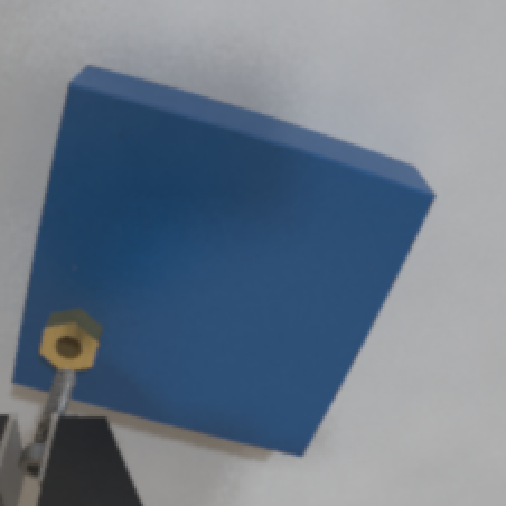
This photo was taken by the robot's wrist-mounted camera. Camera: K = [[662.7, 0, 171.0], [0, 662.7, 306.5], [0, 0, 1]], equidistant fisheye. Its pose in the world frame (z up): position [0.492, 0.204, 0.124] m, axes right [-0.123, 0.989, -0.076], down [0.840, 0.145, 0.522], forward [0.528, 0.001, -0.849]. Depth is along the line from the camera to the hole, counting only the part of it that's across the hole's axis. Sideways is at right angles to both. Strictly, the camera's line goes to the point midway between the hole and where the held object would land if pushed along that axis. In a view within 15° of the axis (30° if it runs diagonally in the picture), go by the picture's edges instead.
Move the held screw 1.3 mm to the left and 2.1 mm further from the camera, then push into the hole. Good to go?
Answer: Not yet. That move goes the wrong way. Tilt the held screw's rear end 5° nearer to the camera, pivoting on its tip. Move the held screw 1.3 mm to the left and 2.1 mm nearer to the camera. Then slide it straight in.
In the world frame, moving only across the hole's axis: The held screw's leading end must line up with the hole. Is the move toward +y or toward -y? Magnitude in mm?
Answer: -y, 0.8 mm
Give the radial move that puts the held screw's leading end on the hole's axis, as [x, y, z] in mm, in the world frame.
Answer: [-2.4, -0.8, 0.0]
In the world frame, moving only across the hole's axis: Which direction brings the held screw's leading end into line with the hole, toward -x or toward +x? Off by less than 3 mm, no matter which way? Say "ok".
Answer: ok
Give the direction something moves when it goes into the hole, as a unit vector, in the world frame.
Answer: [0.00, 0.00, -1.00]
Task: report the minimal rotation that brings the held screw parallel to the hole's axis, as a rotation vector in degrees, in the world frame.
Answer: [-1, -5, 0]
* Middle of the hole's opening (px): (68, 347)
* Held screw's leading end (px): (66, 374)
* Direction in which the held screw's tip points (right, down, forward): [0.10, -0.60, 0.80]
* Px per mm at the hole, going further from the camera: 4.1
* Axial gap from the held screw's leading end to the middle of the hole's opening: 5.3 mm
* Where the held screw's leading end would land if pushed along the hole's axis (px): (72, 358)
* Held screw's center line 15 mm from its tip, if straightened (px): (49, 427)
